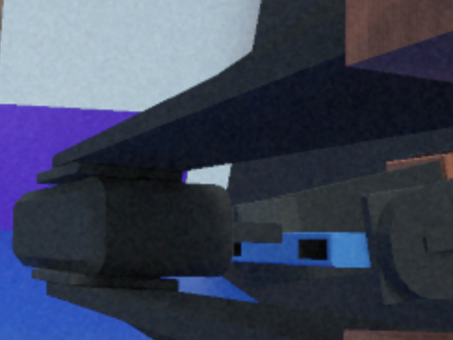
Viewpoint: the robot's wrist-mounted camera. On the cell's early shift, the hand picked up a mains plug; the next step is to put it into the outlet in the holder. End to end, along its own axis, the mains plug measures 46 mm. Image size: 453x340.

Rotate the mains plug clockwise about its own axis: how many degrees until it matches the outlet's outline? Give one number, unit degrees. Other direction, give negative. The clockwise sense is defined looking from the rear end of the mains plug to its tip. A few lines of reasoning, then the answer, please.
Across its tip, its midline runs from (230, 225) to (231, 242)
Matched to the outlet, that would run from (230, 225) to (231, 242)
So it's rolled about 0°
Answer: 0
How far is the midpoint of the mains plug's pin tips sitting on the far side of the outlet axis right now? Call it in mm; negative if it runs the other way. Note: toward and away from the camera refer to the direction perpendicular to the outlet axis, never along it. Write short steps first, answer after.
Tip at (230, 234), outlet at (267, 248)
Gap along the axis ≈ 7.9 mm
Pushed straight in, it lands at (260, 235)
Its miss has a component of 7.9 px to the far side
Scale that way ≈ 3.59 px/mm
Offset = 7.9 / 3.59 = 2.2 mm
Answer: 2.2
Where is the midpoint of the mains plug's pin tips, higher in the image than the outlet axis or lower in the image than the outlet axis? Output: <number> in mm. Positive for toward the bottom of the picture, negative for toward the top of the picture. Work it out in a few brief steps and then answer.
Tip at (230, 234), outlet at (267, 248)
Gap along the axis ≈ 7.9 mm
Pushed straight in, it lands at (260, 235)
Its miss has a component of 12.7 px toward the top of the picture
Scale that way ≈ 4.33 px/mm
Offset = 12.7 / 4.33 = 2.9 mm
Answer: -2.9
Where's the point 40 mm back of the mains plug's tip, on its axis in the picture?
(70, 228)
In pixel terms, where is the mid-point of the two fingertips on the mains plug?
(80, 228)
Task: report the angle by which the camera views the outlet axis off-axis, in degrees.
45°
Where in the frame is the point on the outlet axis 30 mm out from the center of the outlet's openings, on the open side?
(151, 244)
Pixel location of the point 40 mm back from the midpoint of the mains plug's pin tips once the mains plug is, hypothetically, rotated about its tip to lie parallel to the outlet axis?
(70, 228)
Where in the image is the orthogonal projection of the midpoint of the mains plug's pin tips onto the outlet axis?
(238, 247)
